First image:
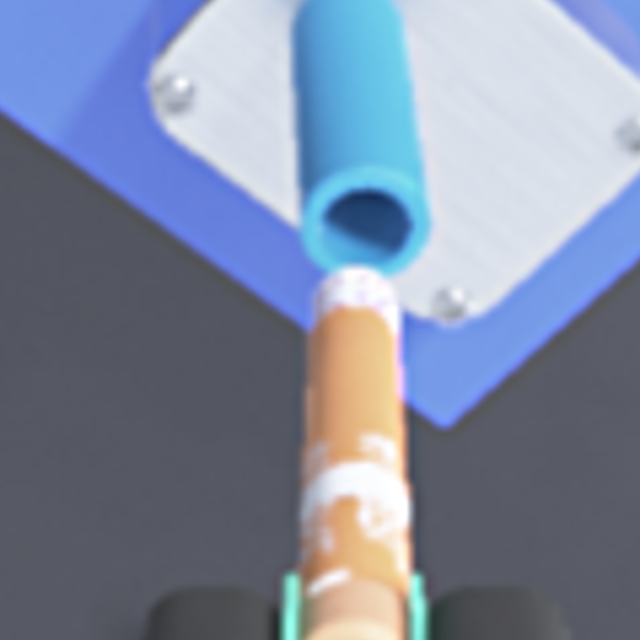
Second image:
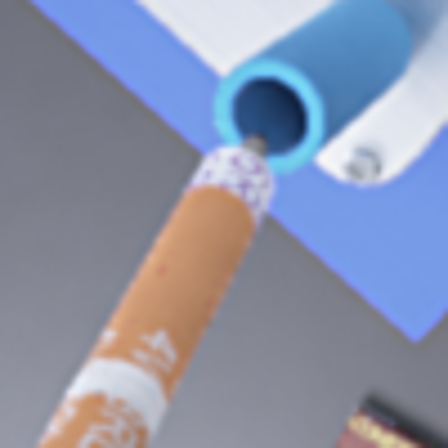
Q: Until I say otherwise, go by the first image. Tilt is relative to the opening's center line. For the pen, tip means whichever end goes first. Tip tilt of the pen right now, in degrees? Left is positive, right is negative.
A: -2°
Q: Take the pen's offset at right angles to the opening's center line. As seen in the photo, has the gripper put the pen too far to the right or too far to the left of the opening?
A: It has put it too far to the left.
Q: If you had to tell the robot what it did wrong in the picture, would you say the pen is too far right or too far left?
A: I'd say it's too far left.
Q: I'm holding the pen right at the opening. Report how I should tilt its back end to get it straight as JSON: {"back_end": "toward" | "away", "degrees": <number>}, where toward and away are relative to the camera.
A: {"back_end": "away", "degrees": 12}
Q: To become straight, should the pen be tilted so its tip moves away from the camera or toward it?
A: It should be tilted so its tip moves toward the camera.
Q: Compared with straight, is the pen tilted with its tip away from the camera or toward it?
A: It's tilted with its tip away from the camera.
